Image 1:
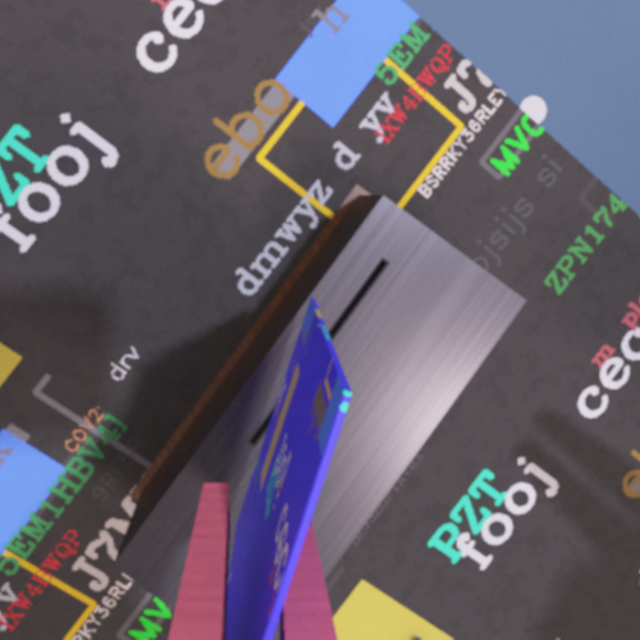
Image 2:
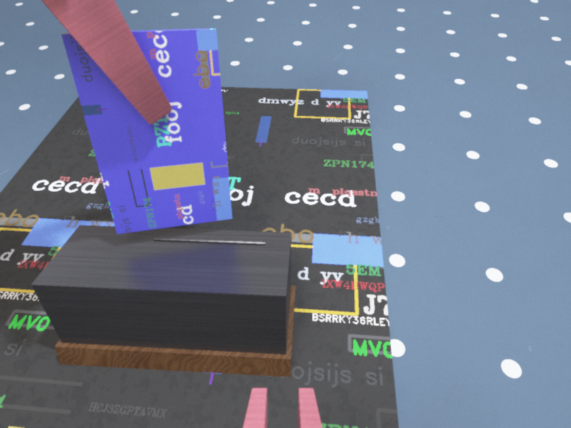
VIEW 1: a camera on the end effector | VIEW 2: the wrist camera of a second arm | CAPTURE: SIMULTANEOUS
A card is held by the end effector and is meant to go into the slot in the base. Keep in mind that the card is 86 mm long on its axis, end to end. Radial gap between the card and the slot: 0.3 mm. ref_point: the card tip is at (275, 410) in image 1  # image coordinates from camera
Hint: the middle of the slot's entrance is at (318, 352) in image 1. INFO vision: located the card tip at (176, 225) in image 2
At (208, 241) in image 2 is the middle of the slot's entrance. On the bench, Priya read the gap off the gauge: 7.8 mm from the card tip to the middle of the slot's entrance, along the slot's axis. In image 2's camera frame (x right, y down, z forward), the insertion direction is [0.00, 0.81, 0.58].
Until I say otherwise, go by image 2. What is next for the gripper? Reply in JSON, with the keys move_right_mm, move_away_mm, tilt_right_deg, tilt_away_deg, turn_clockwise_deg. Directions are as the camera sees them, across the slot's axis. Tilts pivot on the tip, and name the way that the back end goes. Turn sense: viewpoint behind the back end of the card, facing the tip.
{"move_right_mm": 13.8, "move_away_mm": -7.1, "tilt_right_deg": -1, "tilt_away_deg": -3, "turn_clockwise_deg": 18}
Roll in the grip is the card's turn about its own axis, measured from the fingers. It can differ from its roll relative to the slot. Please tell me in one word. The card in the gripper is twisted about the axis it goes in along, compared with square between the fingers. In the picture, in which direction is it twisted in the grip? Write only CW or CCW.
CW
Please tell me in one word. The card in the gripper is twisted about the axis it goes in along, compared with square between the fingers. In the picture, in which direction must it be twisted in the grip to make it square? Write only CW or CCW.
CCW
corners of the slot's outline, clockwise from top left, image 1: (380, 262), (385, 265), (256, 443), (251, 439)
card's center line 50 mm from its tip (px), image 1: (272, 499)
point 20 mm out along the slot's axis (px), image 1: (327, 374)
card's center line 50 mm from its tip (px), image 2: (158, 125)
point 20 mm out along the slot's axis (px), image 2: (203, 208)
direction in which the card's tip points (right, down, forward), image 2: [0.00, 0.84, 0.54]
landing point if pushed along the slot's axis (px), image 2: (179, 238)
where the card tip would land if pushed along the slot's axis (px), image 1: (274, 399)
